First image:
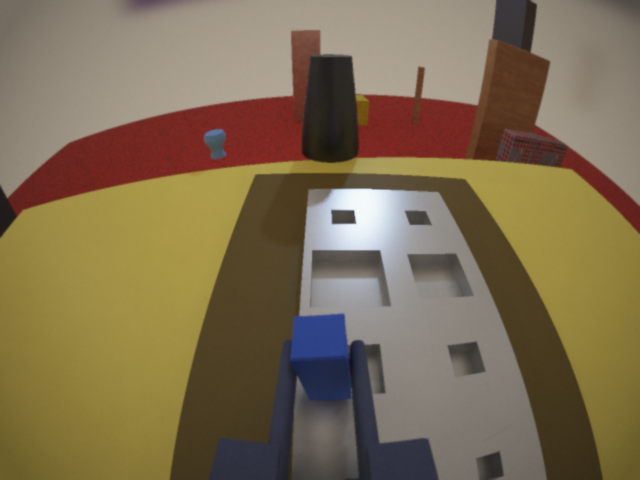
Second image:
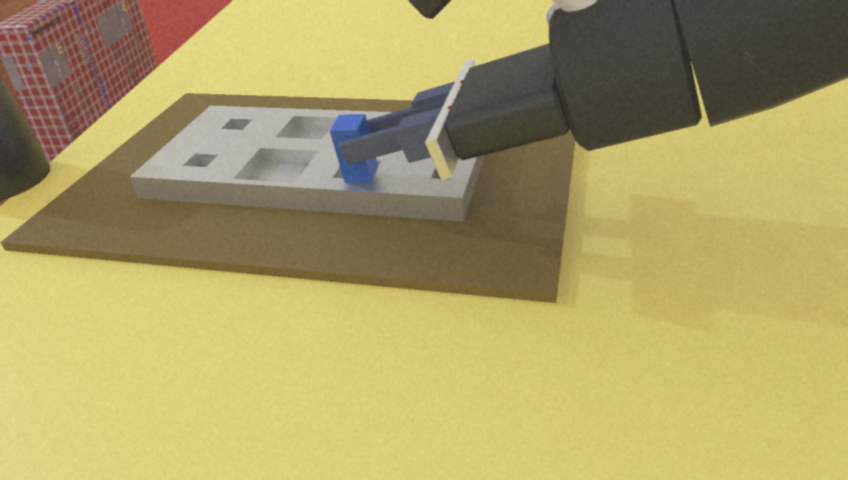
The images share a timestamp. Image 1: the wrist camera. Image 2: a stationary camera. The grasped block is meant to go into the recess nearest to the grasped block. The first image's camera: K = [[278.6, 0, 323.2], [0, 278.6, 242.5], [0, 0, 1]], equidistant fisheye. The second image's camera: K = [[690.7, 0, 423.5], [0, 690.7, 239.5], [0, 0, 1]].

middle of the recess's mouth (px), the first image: (355, 369)
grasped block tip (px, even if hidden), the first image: (330, 382)
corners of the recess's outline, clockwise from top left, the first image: (327, 345), (379, 343), (385, 393), (327, 395)
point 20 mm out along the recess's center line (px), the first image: (360, 349)
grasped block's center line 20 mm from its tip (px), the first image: (325, 361)
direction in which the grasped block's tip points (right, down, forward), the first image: [0.12, 0.78, 0.62]
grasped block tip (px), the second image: (362, 175)
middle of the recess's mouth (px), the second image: (357, 169)
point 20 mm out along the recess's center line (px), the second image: (353, 139)
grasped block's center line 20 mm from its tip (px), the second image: (354, 148)
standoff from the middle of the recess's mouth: 1.9 mm
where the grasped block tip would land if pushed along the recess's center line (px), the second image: (362, 178)
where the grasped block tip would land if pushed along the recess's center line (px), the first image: (330, 383)

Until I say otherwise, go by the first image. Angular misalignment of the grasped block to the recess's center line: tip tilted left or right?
right

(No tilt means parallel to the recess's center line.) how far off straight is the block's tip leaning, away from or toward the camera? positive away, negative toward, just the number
-3°

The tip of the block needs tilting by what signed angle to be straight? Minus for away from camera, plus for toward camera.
-3°

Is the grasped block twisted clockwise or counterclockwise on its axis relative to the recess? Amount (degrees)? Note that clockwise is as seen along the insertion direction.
0°

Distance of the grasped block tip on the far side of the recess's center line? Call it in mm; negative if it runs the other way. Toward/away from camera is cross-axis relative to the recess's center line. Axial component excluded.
-8.7
